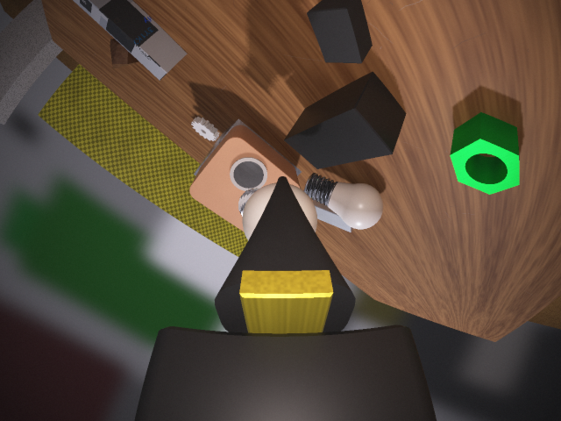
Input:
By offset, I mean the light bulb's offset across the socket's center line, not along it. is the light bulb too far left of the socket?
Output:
no

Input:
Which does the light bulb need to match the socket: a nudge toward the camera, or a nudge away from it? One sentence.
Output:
It needs a nudge toward the camera.

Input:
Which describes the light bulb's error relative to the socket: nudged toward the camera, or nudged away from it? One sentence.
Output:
It's nudged away from the camera.

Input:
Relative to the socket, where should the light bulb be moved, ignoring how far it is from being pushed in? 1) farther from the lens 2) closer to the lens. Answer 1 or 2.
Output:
2

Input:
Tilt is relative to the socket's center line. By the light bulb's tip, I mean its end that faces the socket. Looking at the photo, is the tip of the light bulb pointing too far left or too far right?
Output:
It's pointing too far left.

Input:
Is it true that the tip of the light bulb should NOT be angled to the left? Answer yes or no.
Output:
yes

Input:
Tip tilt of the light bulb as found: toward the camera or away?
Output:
As found, the tip is tilted 24.8° away from the camera.
